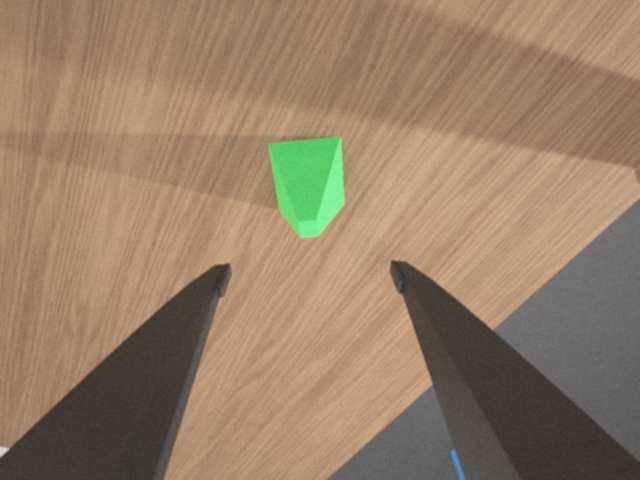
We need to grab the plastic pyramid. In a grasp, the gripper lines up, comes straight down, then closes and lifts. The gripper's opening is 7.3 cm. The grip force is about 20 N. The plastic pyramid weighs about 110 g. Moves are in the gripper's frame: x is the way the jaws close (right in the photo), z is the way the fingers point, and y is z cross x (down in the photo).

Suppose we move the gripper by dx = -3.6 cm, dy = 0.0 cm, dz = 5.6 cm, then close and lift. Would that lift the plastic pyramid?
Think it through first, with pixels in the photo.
Open fingertips: (191, 218) and (311, 216)
Their height above the table: 7.4 cm
Way in: a finger hits the plastic pyramid at (315, 236).
Answer: No

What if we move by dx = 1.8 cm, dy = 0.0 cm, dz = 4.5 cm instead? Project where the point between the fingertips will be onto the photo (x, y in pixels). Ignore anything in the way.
(341, 223)

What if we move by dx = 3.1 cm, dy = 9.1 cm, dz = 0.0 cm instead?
(363, 390)

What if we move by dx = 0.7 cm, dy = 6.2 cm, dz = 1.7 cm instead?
(324, 336)

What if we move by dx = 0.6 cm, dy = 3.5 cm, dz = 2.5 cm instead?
(321, 292)
